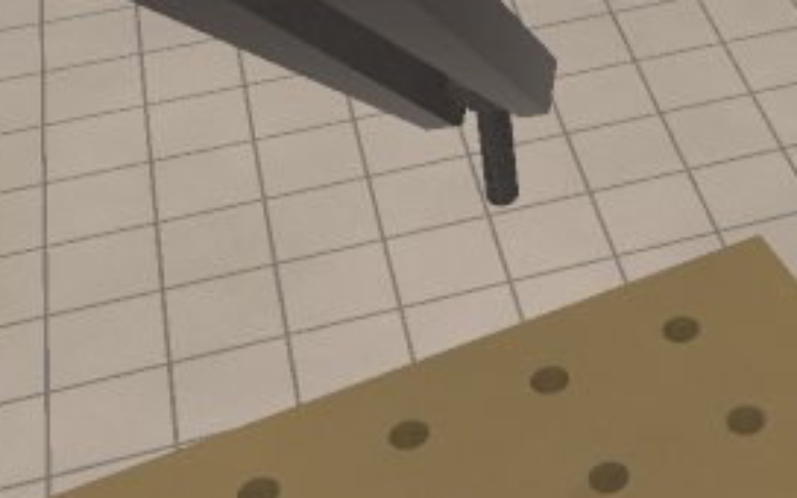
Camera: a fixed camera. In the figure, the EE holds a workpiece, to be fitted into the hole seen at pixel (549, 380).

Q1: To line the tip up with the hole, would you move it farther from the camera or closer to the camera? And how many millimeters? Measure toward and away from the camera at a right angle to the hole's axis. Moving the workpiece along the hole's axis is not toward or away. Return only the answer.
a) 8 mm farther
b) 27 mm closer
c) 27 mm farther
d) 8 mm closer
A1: d
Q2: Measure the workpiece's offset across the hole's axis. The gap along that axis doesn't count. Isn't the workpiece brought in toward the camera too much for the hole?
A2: No
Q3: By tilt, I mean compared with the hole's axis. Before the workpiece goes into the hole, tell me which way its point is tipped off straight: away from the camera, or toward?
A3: Away
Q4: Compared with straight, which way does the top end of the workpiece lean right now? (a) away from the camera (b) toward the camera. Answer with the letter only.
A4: b
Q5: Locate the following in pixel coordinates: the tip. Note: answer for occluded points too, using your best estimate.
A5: (502, 194)
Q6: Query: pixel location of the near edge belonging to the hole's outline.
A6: (551, 394)
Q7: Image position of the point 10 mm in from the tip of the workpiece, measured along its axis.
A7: (496, 135)
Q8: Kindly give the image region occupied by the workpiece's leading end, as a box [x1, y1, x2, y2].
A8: [485, 182, 519, 207]
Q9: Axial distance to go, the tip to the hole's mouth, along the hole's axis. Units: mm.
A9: 23 mm
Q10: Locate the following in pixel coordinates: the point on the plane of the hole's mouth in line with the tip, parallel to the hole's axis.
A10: (517, 336)
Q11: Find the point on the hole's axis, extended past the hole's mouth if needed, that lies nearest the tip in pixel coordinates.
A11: (535, 236)
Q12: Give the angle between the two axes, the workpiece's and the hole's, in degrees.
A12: 8
